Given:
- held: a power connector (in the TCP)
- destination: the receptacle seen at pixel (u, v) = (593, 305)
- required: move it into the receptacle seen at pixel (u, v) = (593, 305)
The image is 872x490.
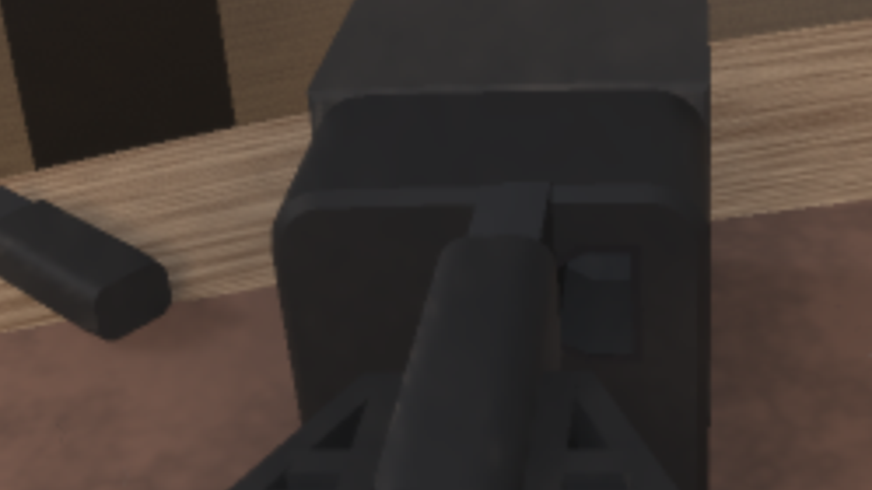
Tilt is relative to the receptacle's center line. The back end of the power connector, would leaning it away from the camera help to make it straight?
Yes
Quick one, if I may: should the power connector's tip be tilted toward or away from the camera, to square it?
Toward
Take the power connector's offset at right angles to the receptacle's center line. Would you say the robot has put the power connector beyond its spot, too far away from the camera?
No
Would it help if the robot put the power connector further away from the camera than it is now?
Yes
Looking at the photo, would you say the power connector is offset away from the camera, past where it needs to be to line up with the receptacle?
No
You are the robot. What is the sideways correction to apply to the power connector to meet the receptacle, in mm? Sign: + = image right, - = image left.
+9 mm
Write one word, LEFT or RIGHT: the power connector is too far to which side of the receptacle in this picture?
LEFT
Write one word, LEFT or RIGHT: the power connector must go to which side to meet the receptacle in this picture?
RIGHT
